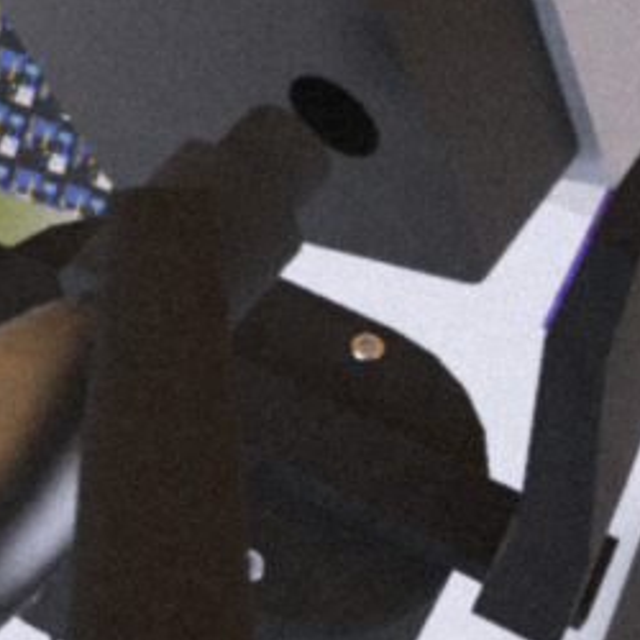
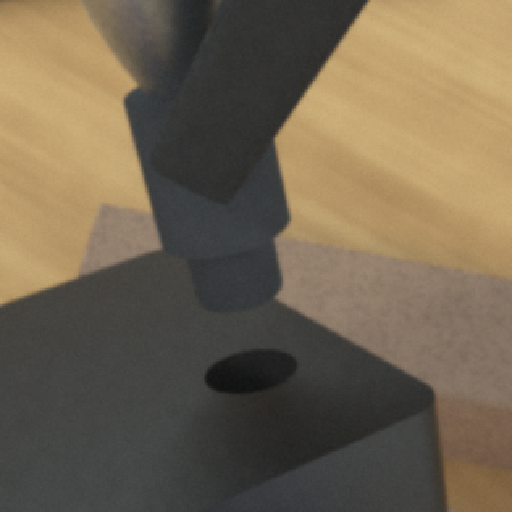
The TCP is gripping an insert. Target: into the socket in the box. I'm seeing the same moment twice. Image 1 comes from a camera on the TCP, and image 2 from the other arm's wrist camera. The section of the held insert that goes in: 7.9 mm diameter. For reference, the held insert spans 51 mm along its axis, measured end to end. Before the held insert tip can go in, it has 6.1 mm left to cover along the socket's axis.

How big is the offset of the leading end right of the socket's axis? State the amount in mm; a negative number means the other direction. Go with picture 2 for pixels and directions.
+0.4
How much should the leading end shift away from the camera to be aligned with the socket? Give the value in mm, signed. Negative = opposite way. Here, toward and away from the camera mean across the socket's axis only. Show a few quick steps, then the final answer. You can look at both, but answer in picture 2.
Picture 2: leading end at [240, 293], socket at [250, 371]
Picture 1: leading end at [291, 143], socket at [333, 117]
Let g be the gap along the axis, d the offset away from picture 2's camera, and s the offset to the right in picture 2
s ≈ 0.4 mm
In picture 2 it looks 7.1 mm out along the axis: 0.89 g + 0.45 d = 7.1
In picture 1 it looks 3.4 mm out along the axis: 0.86 g - 0.47 d - 0.21 s = 3.4
Solving: g = 6.1 mm, d = 3.7 mm
So: -3.7
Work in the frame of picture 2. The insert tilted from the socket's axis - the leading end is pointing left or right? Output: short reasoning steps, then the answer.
Leading end at [240, 293]
20 mm back along its center line: [189, 78]
If it were straight, that would be at [199, 74]
The difference has a component of 10.8 px left
At about 12.11 px/mm, that's 10.8 / 12.11 = 0.9 mm
Its rear end leans asin(0.9 / 20) = 3° that way, so its leading end points right
So: right
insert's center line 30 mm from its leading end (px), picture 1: [19, 439]
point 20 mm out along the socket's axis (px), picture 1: [178, 300]
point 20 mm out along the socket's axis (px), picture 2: [210, 158]
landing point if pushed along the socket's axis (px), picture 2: [251, 352]
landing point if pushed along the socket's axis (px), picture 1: [337, 88]
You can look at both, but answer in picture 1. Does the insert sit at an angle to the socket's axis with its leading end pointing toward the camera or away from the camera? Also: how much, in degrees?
toward, 2°
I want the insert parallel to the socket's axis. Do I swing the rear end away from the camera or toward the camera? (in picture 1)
toward
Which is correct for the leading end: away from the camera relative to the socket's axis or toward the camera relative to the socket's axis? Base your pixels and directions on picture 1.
toward
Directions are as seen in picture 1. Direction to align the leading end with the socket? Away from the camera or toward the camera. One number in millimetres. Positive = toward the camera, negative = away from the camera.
-3.5
